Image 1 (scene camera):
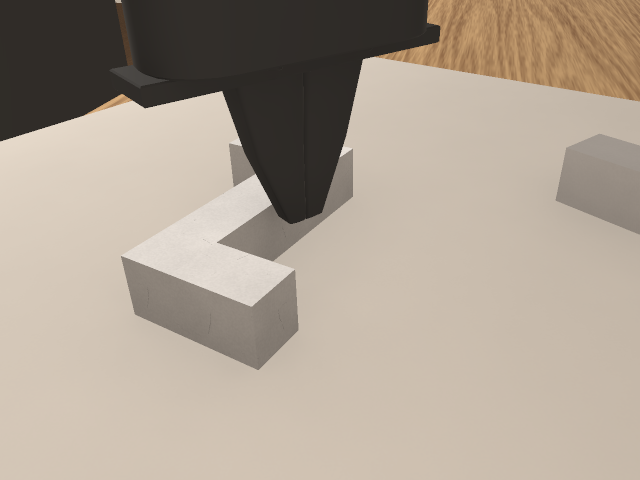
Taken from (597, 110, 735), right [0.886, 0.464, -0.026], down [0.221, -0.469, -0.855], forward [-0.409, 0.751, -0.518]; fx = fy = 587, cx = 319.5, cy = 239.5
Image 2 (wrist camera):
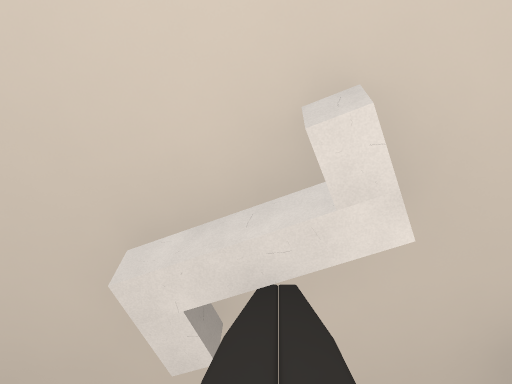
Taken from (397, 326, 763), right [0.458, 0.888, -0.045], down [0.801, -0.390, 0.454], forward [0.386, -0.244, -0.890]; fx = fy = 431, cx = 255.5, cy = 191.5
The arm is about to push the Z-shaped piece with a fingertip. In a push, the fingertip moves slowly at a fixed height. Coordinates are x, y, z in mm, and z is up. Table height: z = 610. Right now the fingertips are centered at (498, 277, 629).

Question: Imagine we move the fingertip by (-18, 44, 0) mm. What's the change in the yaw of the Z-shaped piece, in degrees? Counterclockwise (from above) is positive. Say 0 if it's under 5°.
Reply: 11
